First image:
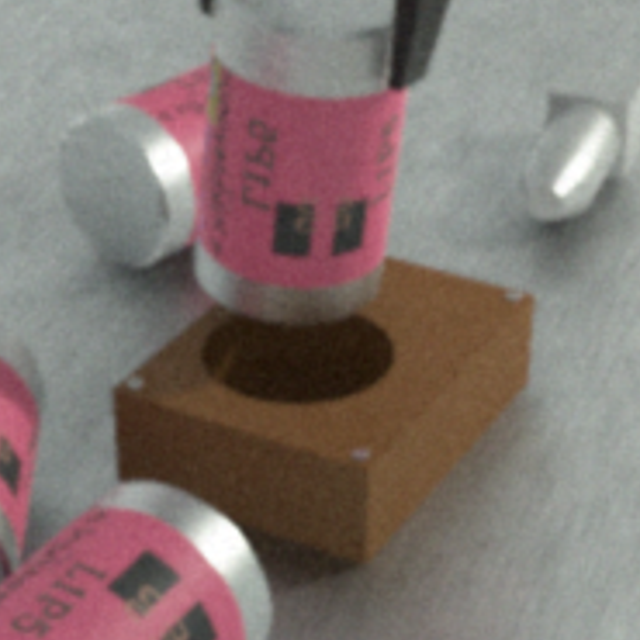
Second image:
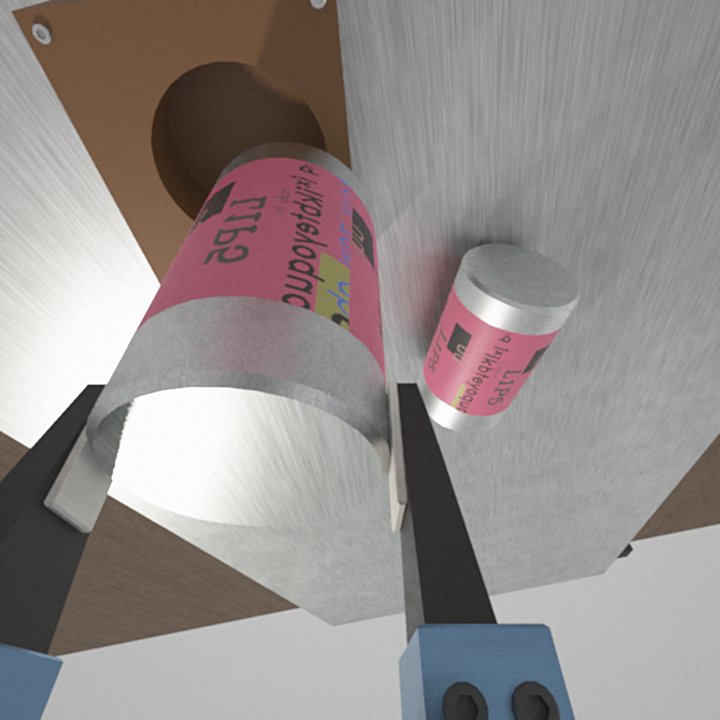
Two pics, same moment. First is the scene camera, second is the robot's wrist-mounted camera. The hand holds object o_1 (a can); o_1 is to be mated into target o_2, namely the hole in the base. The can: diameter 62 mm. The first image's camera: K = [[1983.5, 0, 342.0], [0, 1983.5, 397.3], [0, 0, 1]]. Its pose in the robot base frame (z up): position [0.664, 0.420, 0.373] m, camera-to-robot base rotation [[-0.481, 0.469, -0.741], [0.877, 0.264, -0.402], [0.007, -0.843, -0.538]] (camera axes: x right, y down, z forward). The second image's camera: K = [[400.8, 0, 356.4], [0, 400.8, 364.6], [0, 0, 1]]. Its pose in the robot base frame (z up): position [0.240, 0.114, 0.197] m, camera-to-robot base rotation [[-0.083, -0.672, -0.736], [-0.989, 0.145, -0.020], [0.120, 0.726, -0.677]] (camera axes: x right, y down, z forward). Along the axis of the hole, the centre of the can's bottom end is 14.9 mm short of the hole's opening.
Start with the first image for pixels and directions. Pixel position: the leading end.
(287, 276)

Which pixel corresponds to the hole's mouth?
(298, 351)

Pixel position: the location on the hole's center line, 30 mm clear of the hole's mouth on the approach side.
(297, 271)

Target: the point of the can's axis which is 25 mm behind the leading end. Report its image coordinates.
(294, 211)

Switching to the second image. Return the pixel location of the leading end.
(294, 227)

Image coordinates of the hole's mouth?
(244, 165)

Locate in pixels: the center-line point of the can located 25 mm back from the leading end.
(287, 263)

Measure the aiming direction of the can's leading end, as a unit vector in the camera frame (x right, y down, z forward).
[0.00, -0.74, 0.68]

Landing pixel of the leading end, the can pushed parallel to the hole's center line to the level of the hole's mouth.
(294, 209)

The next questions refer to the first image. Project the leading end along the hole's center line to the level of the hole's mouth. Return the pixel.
(287, 314)

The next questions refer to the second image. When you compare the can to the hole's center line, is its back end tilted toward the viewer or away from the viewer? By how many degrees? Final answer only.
2 degrees away

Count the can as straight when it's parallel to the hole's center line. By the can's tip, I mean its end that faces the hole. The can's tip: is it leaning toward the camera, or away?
toward

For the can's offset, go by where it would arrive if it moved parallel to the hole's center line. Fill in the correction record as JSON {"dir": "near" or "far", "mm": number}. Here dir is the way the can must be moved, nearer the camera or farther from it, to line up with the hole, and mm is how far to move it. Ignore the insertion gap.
{"dir": "near", "mm": 13.9}

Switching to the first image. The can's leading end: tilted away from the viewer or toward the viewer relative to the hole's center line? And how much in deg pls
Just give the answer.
4 degrees away

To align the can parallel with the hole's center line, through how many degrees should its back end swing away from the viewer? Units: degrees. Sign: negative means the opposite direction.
4
